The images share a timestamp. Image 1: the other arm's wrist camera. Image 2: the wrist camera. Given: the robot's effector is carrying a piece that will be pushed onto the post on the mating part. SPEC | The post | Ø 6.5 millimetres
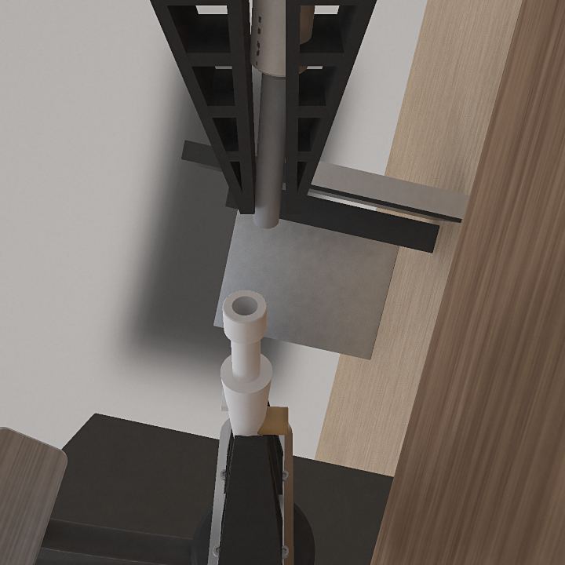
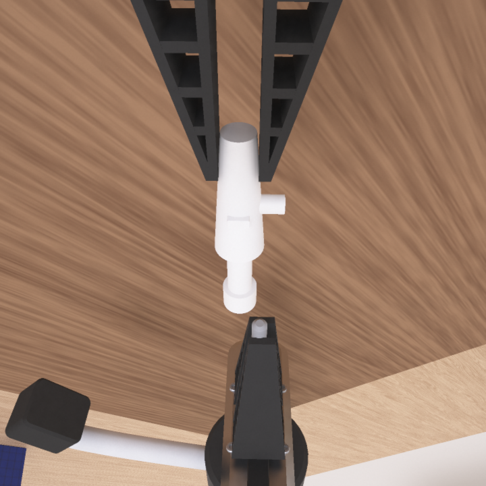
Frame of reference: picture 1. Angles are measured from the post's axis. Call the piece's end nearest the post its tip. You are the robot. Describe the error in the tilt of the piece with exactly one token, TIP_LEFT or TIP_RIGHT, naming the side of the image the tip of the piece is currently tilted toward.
TIP_LEFT
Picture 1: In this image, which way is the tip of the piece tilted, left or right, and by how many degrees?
Left, 3.1 degrees
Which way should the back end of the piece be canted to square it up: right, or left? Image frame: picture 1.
It should be canted left.
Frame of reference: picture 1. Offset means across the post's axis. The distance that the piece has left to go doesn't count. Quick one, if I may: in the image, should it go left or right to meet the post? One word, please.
right
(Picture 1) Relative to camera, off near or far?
Near
